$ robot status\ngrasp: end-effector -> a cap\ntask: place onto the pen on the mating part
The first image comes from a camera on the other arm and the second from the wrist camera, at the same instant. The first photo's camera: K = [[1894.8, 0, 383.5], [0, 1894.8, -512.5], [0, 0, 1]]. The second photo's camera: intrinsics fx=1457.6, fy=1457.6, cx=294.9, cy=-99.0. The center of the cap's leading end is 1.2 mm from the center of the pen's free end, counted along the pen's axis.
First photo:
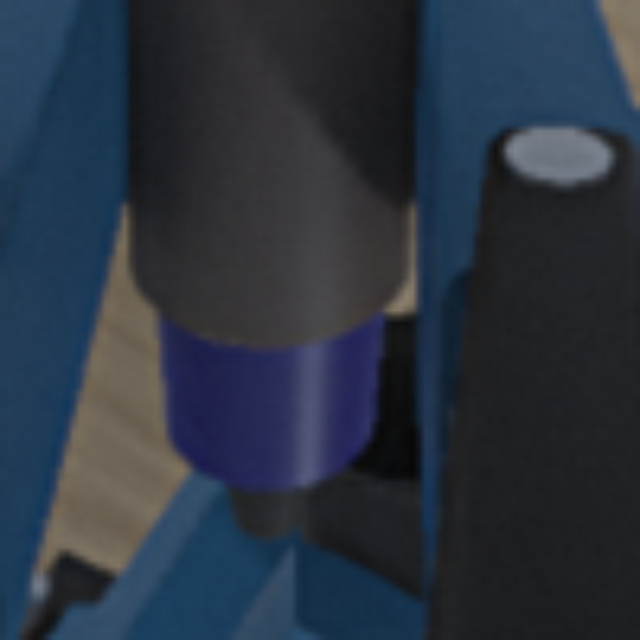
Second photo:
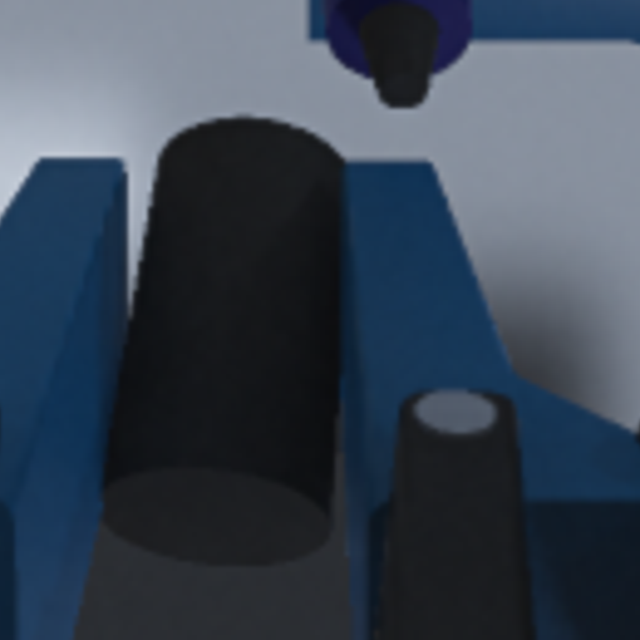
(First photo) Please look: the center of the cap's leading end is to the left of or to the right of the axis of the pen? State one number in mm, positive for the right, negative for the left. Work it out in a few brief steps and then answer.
Leading end at (410, 395), pen at (268, 514)
Gap along the axis ≈ 1.2 mm
Pushed straight on, it lands at (411, 381)
Its miss has a component of 139.5 px to the right
Scale that way ≈ 13.74 px/mm
Offset = 139.5 / 13.74 = 10.2 mm
So: 10.2

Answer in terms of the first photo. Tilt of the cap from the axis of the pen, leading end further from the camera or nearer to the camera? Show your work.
Leading end at (410, 395)
10 mm back along its center line: (418, 500)
If it were straight, that would be at (407, 507)
The difference has a component of 6.9 px further from the camera
At about 9.43 px/mm, that's 6.9 / 9.43 = 0.7 mm
Its back end leans asin(0.7 / 10) = 4° that way, so its leading end points nearer to the camera
So: Nearer

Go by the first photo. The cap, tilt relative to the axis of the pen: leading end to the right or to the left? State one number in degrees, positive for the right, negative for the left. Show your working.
Leading end at (410, 395)
10 mm back along its center line: (418, 500)
If it were straight, that would be at (407, 507)
The difference has a component of 11.5 px to the right
At about 12.84 px/mm, that's 11.5 / 12.84 = 0.9 mm
Its back end leans asin(0.9 / 10) = 5° that way, so its leading end points to the left
So: -5

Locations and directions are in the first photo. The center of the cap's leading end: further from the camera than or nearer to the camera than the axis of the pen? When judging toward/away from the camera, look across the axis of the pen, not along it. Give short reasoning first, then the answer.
The first photo: leading end at (410, 395), pen at (268, 514)
The second photo: leading end at (254, 174), pen at (403, 91)
Let g be the gap along the axis, d the offset away from the first photo's camera, and s the offset to the right in the first photo
s ≈ 10.2 mm
In the first photo it looks -7.9 mm out along the axis: 0.76 g - 0.65 d + 0.03 s = -7.9
In the second photo it looks -14.7 mm across the axis (right is positive): -1.0 d - 0.08 s = -14.7
Solving: g = 1.1 mm, d = 13.9 mm
So: Further
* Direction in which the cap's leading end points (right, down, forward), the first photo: [-0.07, -0.96, -0.28]
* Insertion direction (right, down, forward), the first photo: [0.02, -0.98, -0.21]
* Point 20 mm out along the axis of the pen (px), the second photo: (414, 272)
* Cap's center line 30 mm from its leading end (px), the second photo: (218, 480)
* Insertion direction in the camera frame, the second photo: [0.01, -0.64, 0.77]
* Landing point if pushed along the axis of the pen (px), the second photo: (255, 164)
